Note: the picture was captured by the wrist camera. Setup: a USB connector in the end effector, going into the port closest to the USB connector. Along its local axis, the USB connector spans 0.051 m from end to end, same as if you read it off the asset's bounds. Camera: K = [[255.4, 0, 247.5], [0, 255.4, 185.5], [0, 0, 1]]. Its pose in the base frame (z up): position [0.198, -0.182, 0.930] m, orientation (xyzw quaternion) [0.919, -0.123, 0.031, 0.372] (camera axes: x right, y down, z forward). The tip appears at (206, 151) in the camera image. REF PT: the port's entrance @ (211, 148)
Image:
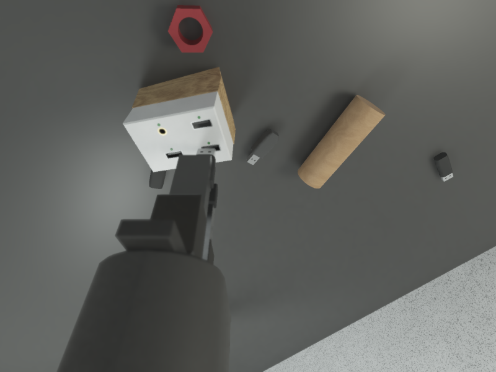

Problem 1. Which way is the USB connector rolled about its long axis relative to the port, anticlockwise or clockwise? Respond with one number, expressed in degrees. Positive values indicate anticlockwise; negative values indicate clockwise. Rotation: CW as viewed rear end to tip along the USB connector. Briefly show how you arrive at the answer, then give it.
Across its tip, its midline runs from (198, 151) to (215, 151)
Matched to the port, that would run from (198, 152) to (215, 149)
So it's rolled about 12° clockwise
Final answer: -12
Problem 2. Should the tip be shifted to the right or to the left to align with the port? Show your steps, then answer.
Tip at (206, 151), port at (211, 148)
Gap along the axis ≈ 1.9 mm
Pushed straight in, it lands at (207, 149)
Its miss has a component of 3.8 px to the left
Scale that way ≈ 1.44 px/mm
Offset = 3.8 / 1.44 = 2.6 mm
Final answer: right
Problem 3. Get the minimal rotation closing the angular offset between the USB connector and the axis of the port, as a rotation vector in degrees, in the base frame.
[10, -4, 2]
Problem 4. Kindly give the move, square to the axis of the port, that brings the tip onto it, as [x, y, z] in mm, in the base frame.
[2.9, 0.0, 0.5]
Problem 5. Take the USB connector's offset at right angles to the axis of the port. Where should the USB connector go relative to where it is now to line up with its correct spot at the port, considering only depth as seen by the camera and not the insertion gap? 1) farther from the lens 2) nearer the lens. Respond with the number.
2
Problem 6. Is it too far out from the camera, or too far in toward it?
Too far out from the camera, 1.3 mm.
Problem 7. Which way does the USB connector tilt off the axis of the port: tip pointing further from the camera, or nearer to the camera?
further
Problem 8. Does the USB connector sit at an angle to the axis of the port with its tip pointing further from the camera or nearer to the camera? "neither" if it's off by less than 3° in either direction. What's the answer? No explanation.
further
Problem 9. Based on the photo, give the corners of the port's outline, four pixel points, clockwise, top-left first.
(201, 147), (218, 144), (220, 150), (203, 152)
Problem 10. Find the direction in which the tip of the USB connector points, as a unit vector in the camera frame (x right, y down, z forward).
[-0.02, -0.56, 0.83]
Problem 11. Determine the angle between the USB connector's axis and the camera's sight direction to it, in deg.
28
